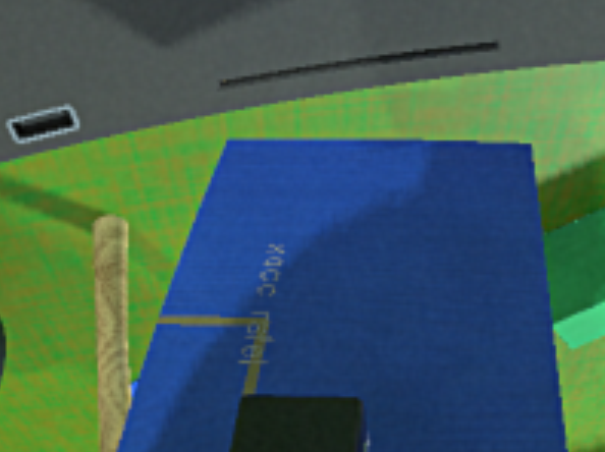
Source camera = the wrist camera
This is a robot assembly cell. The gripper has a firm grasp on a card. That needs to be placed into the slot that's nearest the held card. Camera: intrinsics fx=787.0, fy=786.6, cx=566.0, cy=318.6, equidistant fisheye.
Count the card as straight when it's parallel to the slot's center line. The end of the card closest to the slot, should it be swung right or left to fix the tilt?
It should be swung left.
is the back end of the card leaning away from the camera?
no
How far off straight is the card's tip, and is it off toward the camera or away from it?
16.8°, away from the camera
